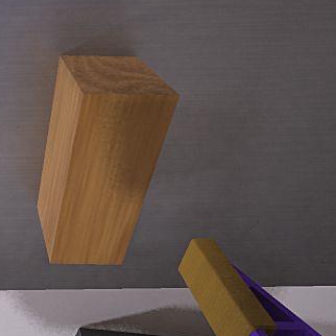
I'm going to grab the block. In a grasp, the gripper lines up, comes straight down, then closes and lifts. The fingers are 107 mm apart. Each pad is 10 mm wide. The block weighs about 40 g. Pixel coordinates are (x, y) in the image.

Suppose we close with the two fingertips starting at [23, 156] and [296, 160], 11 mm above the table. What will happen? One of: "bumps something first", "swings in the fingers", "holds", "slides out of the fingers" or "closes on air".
holds
